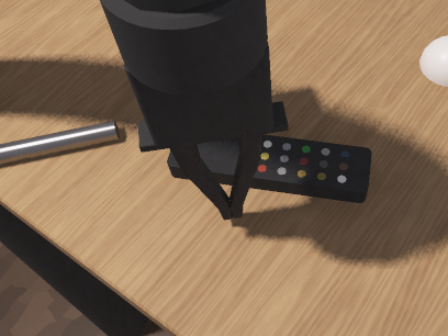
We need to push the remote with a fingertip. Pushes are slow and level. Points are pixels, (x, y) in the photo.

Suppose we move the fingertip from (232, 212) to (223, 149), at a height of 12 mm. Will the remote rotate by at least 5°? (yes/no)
yes
